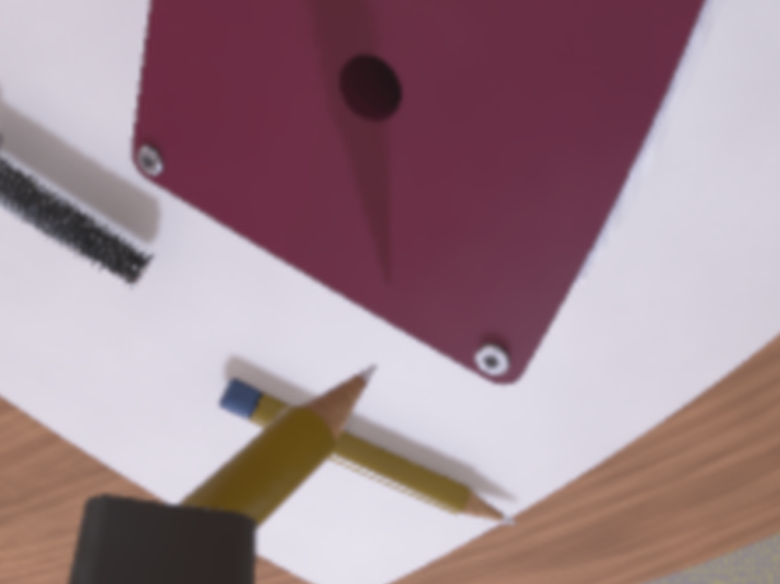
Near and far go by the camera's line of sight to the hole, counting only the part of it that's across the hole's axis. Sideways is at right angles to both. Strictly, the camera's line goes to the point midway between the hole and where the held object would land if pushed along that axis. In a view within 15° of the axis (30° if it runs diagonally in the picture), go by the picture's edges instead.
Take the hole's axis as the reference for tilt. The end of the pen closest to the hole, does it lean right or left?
It leans right.

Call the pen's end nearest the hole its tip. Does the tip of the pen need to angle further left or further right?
Further left

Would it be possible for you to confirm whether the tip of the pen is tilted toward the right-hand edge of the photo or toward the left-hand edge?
It is tilted toward the right-hand edge.

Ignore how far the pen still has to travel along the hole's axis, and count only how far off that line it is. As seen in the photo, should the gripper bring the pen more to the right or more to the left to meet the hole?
It should bring it more to the left.

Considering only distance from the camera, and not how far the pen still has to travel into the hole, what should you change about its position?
Move it closer to the camera
